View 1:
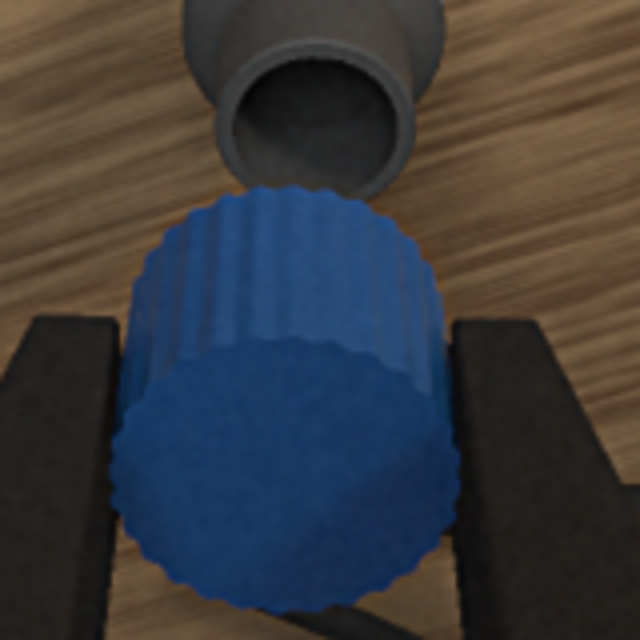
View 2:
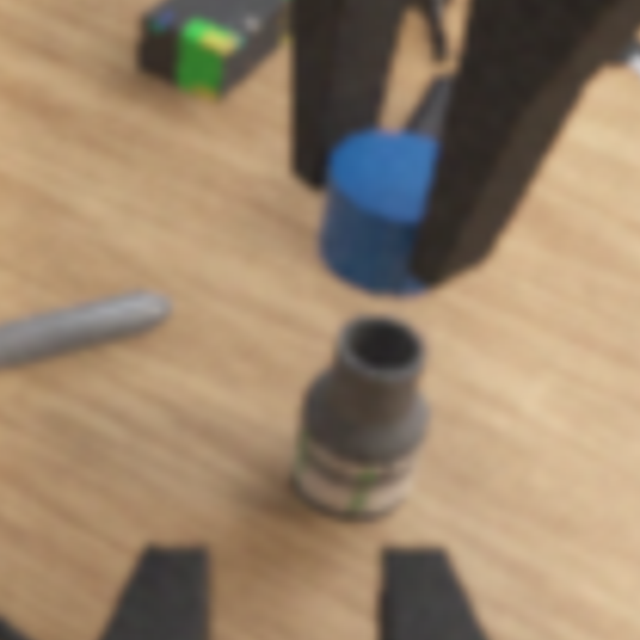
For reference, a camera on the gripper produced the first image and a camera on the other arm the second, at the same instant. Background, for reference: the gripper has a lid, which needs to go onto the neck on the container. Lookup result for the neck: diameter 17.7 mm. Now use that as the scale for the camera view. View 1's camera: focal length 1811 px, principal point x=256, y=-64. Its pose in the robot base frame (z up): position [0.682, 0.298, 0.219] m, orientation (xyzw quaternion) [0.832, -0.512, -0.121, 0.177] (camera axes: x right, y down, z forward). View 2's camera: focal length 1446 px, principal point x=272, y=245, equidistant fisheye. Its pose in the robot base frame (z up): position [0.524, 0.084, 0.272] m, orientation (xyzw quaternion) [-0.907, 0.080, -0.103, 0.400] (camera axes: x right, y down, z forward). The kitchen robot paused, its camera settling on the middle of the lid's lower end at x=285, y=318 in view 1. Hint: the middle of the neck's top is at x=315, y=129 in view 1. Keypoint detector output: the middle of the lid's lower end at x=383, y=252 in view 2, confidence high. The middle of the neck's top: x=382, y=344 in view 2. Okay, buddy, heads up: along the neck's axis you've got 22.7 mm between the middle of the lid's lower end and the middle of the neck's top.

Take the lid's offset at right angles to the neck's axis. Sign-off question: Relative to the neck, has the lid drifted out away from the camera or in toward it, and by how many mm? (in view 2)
In toward the camera, 1.0 mm

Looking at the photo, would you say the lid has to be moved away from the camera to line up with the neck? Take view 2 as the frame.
Yes

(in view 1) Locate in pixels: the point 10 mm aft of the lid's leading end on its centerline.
x=285, y=403

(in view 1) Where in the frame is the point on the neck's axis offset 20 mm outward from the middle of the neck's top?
x=318, y=263

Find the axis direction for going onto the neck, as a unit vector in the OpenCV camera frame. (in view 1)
[0.02, -0.42, 0.91]

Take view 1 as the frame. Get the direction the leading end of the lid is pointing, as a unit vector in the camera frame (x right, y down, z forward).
[0.02, -0.42, 0.91]

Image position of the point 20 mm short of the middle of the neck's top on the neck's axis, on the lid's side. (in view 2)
x=402, y=265

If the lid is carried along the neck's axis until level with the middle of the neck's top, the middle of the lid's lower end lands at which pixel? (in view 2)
x=361, y=342

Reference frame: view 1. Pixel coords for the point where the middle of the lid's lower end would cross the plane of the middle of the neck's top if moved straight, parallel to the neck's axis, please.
x=286, y=160

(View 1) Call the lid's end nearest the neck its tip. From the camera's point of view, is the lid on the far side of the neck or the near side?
The far side
